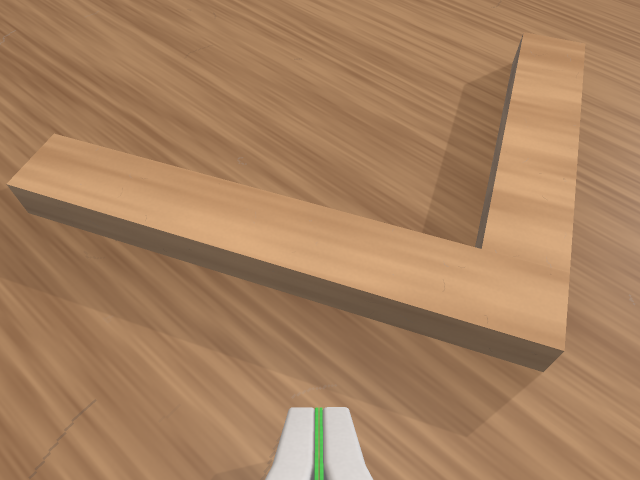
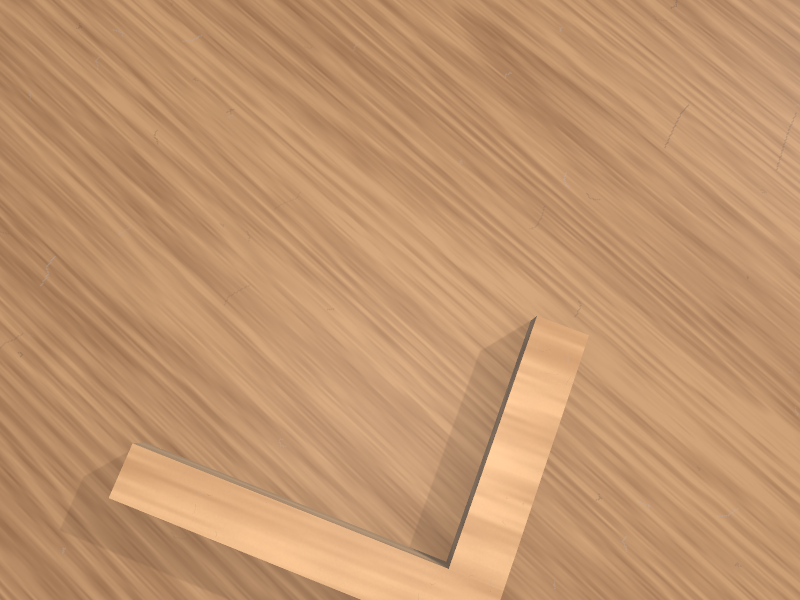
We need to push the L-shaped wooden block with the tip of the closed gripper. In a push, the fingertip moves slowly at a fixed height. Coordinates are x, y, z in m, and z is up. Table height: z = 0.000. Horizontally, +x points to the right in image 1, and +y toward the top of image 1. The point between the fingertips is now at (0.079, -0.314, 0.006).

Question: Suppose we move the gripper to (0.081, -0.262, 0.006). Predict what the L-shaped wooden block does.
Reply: It slides, and turns clockwise by about 5° (seen from above).
